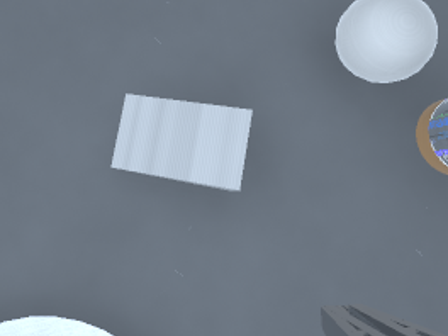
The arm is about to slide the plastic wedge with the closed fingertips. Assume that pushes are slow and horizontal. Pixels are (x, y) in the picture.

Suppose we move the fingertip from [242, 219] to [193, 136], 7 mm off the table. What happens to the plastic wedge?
It slides, and turns counterclockwise by about 15° (seen from above).
